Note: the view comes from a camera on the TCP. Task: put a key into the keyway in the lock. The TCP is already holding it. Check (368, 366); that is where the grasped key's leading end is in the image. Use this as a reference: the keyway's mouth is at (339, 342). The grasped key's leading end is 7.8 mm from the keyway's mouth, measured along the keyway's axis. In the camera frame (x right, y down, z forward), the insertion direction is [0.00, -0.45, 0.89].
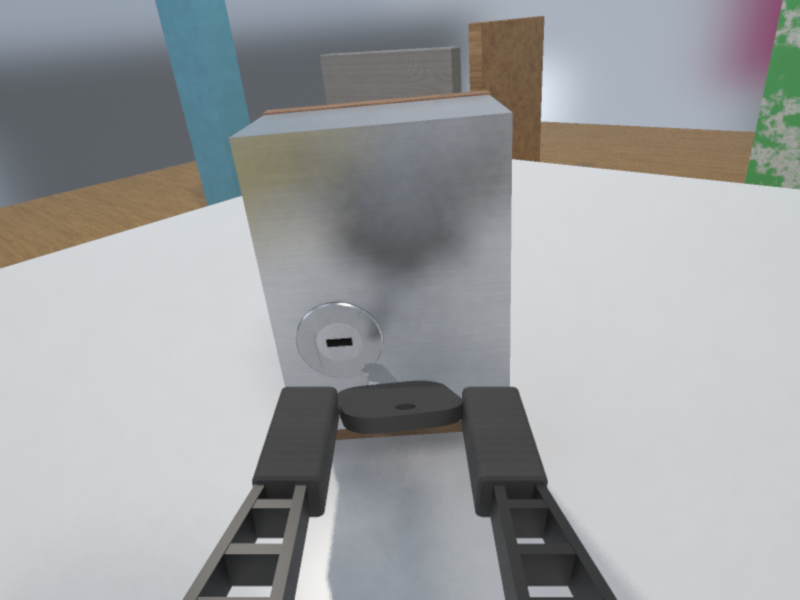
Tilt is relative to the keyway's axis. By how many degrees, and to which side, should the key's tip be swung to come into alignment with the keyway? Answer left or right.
9 degrees, right
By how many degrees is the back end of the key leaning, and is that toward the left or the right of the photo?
9°, toward the right.
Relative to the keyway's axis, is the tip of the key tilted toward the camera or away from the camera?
away
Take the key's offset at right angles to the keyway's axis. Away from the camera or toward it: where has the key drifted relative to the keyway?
Away from it
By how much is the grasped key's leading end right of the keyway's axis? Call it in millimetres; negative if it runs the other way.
8.8
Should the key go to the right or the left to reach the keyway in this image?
The left
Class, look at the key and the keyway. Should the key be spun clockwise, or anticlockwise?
anticlockwise
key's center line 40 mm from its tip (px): (401, 408)
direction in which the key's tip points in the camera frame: [-0.22, -0.09, 0.97]
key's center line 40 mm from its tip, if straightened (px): (357, 478)
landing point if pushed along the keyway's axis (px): (369, 351)
